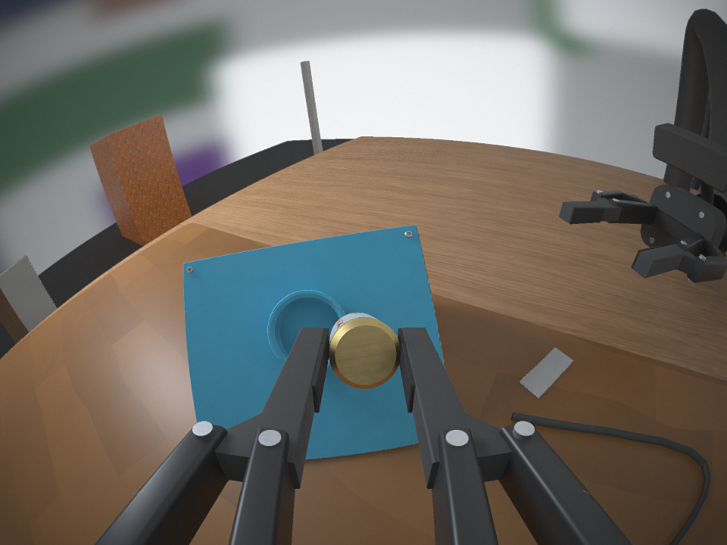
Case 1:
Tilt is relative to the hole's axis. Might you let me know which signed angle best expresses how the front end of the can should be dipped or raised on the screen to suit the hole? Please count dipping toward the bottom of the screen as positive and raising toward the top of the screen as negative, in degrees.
+10°
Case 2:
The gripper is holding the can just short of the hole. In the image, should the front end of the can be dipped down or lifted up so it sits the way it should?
down
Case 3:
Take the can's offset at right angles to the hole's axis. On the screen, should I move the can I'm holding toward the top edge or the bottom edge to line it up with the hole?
top
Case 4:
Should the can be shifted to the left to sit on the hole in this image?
Yes
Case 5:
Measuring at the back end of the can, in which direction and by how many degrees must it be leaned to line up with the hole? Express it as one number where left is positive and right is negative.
+5°
